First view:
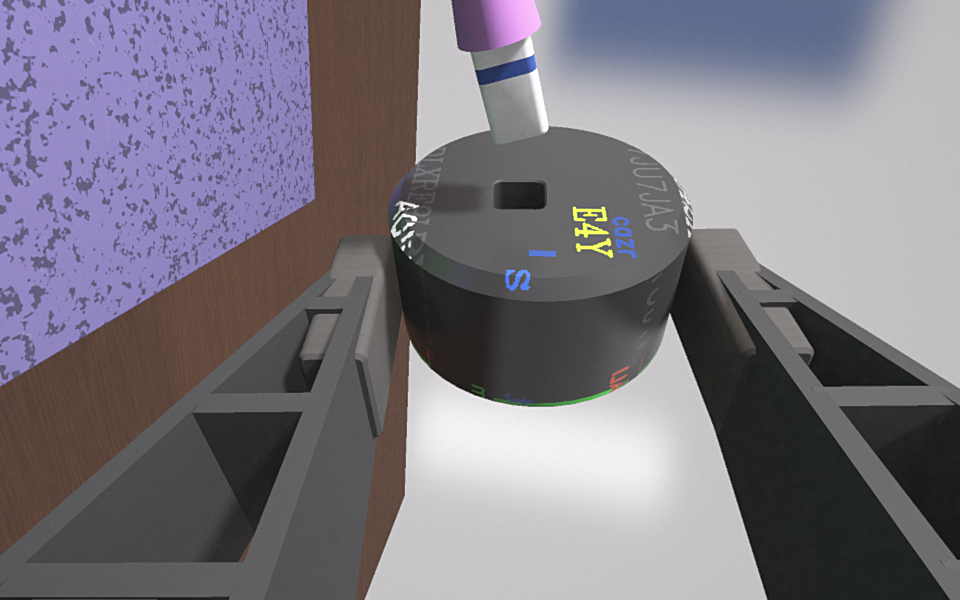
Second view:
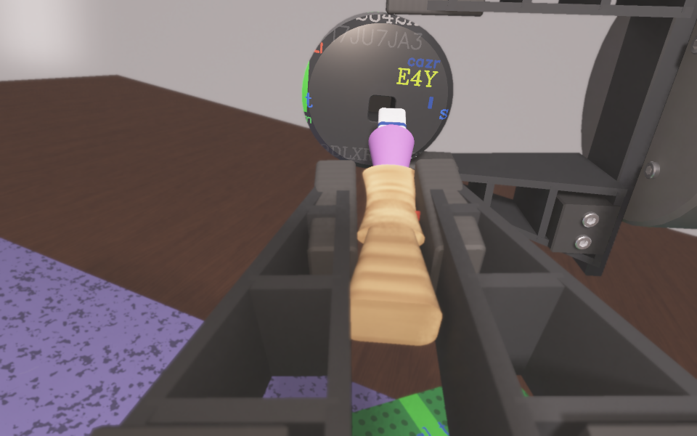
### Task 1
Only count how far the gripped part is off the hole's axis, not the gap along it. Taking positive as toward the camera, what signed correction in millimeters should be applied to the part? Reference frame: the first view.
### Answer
-1.8 mm
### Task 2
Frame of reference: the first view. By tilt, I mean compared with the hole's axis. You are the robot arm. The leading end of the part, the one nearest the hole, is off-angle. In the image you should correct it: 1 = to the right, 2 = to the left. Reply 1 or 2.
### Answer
2
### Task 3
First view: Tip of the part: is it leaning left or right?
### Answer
Right.
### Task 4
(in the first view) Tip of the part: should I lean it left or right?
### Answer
Left.
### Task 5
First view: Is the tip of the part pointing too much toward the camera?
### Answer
Yes
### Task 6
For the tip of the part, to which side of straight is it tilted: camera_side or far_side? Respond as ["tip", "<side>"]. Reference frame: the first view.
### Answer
["tip", "camera_side"]
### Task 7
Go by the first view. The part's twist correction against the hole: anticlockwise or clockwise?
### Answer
The twist correction is clockwise.
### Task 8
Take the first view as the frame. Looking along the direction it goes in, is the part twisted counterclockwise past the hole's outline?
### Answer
Yes.
